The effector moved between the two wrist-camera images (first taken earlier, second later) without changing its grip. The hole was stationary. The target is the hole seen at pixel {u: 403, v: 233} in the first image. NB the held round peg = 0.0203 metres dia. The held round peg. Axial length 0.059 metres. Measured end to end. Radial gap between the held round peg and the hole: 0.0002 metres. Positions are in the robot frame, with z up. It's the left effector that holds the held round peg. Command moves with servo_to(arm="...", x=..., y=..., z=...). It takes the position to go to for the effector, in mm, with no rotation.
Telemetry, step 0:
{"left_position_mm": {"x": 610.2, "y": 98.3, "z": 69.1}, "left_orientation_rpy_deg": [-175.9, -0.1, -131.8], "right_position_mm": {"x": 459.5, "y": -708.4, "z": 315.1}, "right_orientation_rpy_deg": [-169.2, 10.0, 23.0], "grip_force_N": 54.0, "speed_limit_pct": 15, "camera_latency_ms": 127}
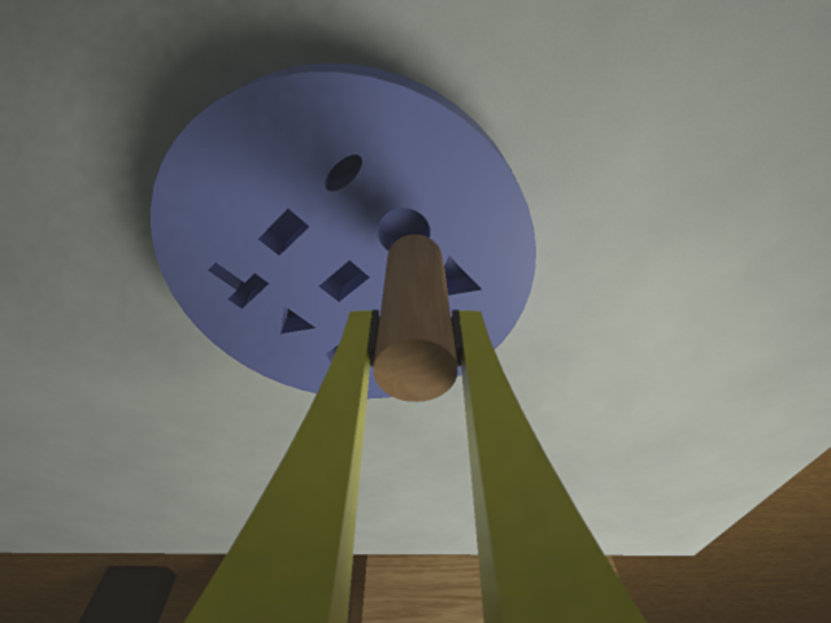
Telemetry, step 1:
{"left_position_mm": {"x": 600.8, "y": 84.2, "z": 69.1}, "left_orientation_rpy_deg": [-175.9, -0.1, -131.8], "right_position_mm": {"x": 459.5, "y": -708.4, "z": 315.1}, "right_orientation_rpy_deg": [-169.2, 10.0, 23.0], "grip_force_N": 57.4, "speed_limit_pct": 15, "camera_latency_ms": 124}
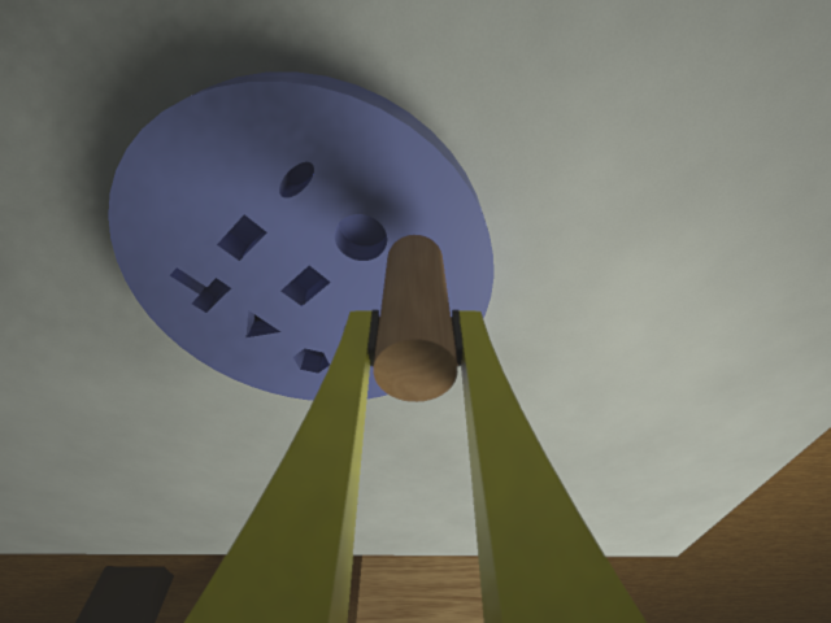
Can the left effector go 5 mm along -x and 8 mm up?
servo_to(arm="left", x=595.8, y=84.2, z=77.1)
